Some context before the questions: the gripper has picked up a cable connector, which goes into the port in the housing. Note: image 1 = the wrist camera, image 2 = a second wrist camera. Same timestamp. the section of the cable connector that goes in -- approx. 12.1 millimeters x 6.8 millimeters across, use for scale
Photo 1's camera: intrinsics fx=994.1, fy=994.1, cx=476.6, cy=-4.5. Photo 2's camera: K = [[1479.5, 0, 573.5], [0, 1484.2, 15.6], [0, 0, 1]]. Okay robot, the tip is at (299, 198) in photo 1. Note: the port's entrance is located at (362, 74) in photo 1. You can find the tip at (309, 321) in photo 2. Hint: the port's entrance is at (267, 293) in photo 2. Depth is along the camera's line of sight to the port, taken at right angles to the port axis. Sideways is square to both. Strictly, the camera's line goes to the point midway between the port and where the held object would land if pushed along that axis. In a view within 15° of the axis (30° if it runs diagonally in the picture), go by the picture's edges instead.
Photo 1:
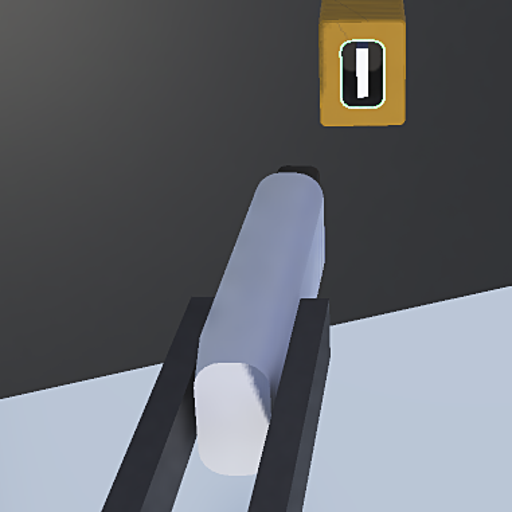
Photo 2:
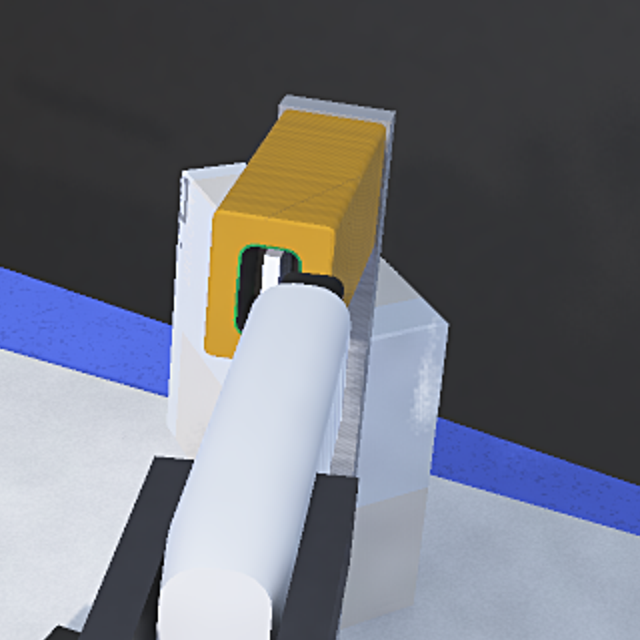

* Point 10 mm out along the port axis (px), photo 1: (362, 97)
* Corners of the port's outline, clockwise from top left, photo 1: (341, 41), (383, 41), (383, 106), (342, 107)
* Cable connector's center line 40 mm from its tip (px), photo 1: (250, 363)
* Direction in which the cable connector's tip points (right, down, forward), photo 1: [-0.02, -0.32, 0.95]
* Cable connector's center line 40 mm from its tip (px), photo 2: (236, 569)
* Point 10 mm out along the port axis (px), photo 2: (245, 334)
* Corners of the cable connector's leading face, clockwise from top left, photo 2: (282, 268), (345, 276), (335, 373), (274, 366)
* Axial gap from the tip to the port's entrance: 23.9 mm
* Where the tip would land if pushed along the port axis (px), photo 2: (354, 224)
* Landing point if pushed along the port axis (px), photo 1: (307, 132)
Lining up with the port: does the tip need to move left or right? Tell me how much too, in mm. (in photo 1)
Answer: Right, 9.2 mm
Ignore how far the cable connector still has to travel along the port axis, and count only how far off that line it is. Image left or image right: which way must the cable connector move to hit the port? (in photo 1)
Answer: Image right
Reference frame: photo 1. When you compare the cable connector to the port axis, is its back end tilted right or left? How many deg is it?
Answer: Left, 5°
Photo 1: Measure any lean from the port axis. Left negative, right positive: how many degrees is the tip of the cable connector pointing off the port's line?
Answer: 5°
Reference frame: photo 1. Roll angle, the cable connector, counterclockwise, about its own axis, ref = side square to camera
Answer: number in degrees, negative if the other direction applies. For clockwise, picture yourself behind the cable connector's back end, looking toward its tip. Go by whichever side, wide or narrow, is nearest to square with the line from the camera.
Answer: 16
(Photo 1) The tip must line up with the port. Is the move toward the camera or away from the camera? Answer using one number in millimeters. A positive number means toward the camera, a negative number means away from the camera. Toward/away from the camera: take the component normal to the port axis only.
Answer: 12.2
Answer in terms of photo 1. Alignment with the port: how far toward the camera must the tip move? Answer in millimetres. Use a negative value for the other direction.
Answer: 12.2
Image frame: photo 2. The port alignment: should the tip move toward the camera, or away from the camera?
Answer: Away
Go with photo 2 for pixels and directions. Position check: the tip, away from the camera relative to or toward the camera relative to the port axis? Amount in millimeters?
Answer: Toward, 14.1 mm
